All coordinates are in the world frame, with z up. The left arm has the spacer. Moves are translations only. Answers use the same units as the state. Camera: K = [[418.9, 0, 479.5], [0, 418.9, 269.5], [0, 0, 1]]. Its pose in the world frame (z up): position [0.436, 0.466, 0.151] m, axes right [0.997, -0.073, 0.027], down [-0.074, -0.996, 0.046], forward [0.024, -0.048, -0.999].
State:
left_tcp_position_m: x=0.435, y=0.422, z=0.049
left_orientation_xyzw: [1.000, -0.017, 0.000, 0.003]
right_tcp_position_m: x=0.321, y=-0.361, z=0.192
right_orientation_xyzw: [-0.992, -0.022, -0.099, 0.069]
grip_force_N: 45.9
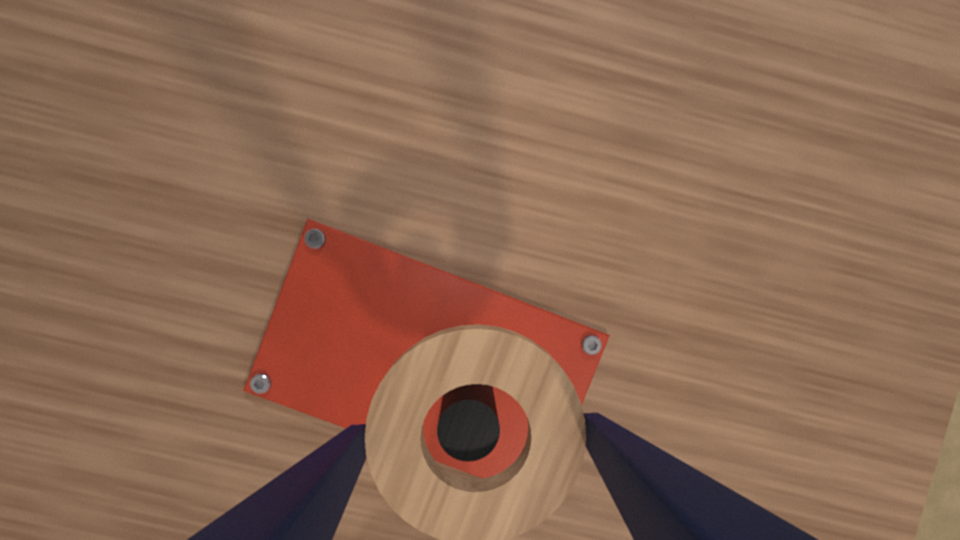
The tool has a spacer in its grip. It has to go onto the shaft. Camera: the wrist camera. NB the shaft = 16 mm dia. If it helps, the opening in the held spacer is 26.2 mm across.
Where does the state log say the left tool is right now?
x=0.435, y=0.422, z=0.049
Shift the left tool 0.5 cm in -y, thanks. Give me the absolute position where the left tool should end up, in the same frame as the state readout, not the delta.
x=0.435, y=0.417, z=0.049
